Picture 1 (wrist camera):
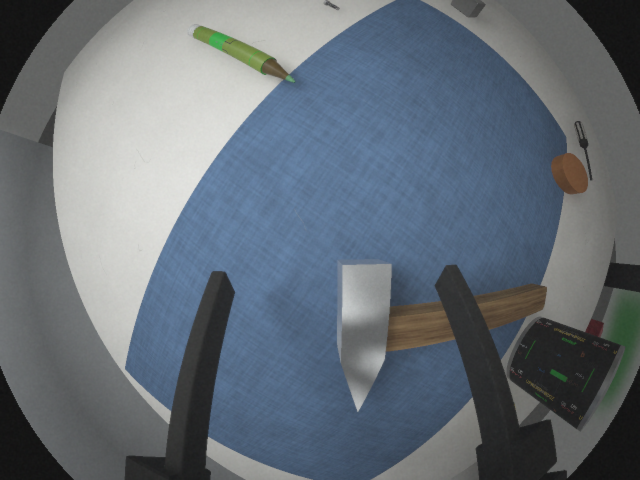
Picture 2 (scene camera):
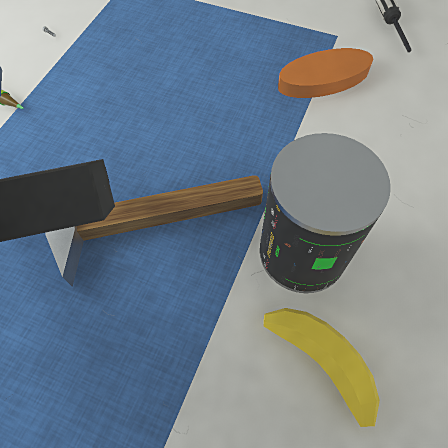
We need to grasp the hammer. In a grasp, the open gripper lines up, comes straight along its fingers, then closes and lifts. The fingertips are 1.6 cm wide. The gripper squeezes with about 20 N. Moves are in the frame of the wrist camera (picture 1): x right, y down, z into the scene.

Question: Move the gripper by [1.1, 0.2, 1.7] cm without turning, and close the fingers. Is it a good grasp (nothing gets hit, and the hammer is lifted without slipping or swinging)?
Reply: Yes

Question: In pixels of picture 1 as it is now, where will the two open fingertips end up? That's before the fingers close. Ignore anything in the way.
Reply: [264, 279] and [439, 272]

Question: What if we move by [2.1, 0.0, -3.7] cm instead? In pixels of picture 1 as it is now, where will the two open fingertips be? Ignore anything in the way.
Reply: [250, 307] and [521, 283]

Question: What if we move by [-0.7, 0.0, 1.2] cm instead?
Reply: [228, 276] and [416, 272]

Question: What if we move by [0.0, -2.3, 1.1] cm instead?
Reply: [239, 231] and [429, 228]

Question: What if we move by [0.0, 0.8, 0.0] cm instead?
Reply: [232, 297] and [437, 290]

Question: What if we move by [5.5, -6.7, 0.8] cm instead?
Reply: [348, 145] and [493, 164]

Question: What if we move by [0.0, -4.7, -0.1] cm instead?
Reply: [232, 179] and [437, 179]

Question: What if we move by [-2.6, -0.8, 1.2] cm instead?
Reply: [198, 259] and [384, 257]
